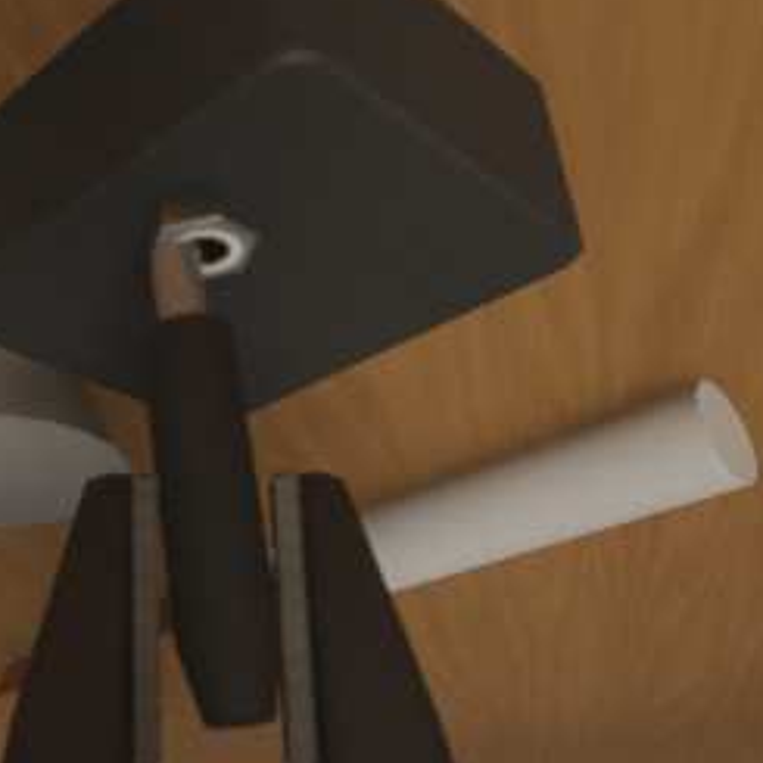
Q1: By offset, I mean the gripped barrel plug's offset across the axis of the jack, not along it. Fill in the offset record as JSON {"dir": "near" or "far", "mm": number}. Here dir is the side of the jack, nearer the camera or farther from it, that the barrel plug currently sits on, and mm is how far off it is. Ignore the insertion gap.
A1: {"dir": "near", "mm": 3.8}
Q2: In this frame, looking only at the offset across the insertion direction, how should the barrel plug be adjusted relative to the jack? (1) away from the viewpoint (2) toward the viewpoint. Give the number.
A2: 1
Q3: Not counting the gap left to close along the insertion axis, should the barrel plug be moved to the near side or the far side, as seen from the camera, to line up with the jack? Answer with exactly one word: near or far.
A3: far
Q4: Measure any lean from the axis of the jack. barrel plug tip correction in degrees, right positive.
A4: 4
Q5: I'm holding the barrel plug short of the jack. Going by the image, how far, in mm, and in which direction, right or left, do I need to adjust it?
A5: 3.4 mm, right
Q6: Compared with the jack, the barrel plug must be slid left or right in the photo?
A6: Right
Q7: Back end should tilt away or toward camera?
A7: toward
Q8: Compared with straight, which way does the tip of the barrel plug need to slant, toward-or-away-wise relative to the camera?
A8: Away from the camera
